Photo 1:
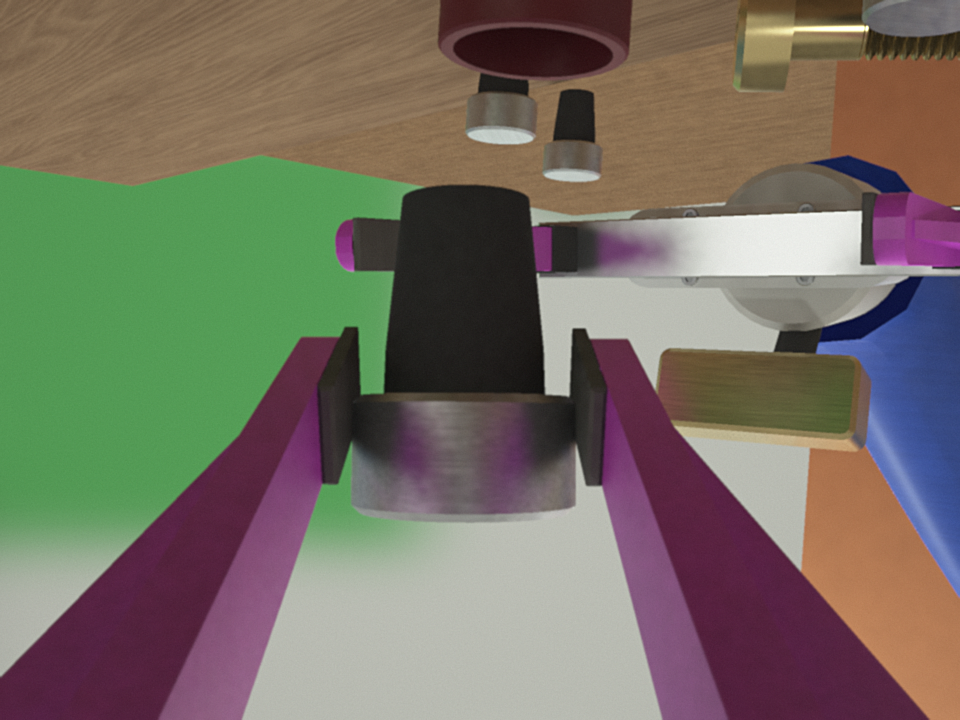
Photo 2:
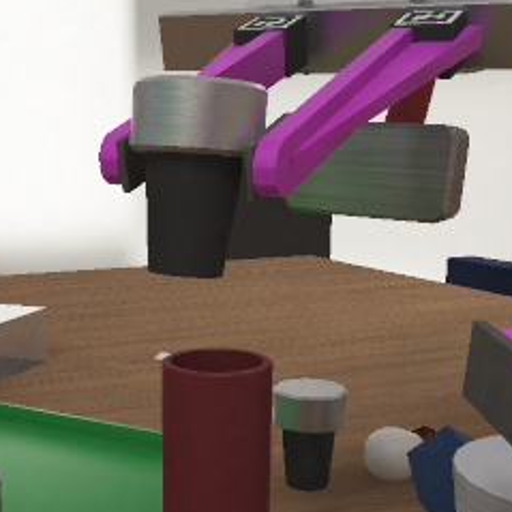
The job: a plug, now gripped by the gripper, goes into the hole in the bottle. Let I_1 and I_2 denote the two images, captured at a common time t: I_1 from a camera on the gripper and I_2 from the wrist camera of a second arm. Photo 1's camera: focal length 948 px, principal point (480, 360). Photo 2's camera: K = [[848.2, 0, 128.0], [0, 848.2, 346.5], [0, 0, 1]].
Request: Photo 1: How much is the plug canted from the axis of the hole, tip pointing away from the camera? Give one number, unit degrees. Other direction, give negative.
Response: +4
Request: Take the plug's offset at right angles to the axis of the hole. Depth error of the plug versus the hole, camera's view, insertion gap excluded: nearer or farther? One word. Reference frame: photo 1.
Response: farther
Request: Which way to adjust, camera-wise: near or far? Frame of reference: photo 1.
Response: Near.
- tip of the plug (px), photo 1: (466, 199)
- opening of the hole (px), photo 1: (532, 54)
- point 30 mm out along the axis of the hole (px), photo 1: (517, 294)
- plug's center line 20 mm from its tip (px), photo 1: (464, 358)
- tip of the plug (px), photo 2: (185, 273)
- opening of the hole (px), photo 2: (216, 360)
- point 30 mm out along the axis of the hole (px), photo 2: (217, 219)
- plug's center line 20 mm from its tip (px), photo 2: (193, 178)
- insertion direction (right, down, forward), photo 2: [0.02, 0.97, 0.23]
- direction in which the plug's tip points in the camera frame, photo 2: [-0.07, 0.98, 0.19]
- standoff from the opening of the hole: 18.6 mm
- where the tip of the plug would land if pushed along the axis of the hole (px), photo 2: (185, 357)
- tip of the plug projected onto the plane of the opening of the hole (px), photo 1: (475, 52)
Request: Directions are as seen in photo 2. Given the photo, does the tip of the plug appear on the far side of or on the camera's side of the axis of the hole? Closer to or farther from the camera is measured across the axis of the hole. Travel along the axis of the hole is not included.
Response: far side
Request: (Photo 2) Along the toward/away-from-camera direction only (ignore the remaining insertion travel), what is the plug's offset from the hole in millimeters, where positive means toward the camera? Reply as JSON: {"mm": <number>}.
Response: {"mm": -2.5}
